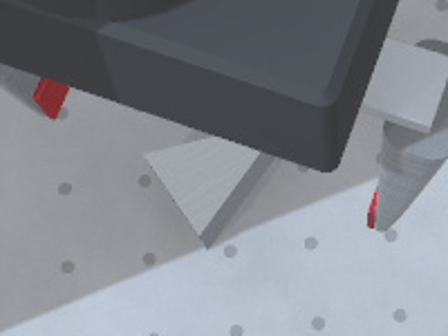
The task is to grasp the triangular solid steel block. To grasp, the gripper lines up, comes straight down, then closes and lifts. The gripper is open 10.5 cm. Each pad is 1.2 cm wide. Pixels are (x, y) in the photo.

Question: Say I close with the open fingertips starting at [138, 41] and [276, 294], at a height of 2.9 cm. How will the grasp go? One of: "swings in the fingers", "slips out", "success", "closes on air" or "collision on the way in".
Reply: closes on air
